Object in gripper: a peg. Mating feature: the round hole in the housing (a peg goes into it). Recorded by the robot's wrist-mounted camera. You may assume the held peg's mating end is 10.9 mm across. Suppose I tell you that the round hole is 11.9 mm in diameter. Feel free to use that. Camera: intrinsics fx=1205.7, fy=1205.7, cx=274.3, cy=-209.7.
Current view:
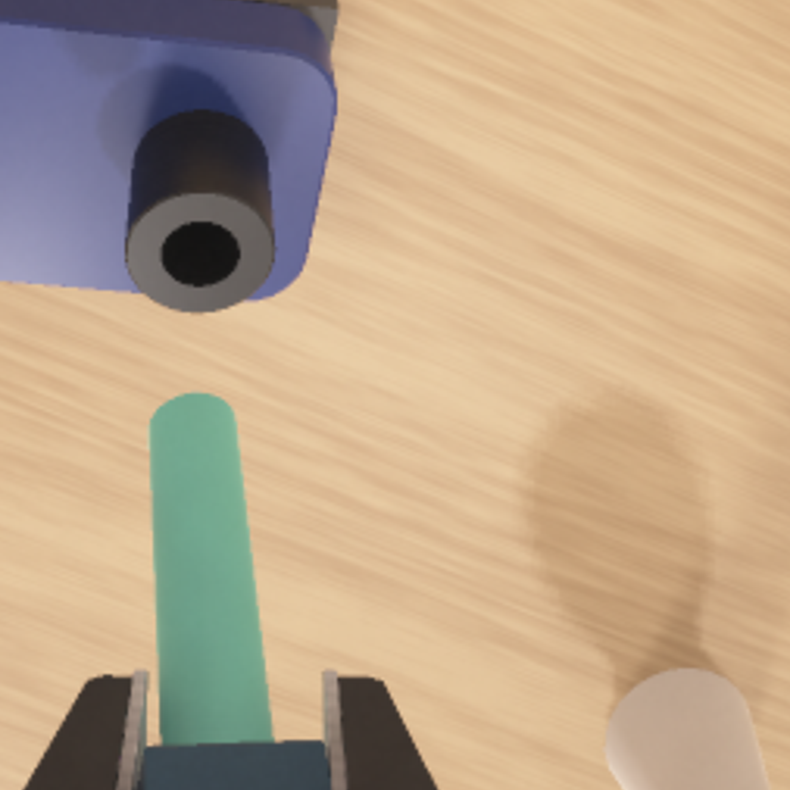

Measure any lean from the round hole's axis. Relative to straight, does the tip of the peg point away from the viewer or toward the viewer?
toward
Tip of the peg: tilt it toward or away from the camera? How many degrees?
Away, 2°
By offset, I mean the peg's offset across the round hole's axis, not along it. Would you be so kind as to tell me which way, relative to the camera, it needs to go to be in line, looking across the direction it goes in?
Away from the camera
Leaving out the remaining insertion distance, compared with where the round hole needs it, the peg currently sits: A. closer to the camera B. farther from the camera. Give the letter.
A
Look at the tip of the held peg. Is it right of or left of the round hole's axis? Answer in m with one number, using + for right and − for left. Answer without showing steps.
-0.001
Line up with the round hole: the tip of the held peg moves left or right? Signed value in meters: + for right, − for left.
+0.001
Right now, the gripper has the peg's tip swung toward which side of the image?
Left
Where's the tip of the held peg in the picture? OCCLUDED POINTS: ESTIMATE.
(192, 421)
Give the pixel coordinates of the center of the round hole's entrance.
(200, 254)
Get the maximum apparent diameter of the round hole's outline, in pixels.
80 px
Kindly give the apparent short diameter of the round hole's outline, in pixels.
65 px
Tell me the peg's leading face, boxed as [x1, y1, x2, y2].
[154, 392, 229, 449]
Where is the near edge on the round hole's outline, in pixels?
(200, 221)
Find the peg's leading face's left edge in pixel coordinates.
(154, 424)
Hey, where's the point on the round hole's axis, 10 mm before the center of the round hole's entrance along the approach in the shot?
(200, 303)
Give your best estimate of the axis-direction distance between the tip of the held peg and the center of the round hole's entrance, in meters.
0.031 m
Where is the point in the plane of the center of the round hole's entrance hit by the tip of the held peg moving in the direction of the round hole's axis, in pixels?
(194, 248)
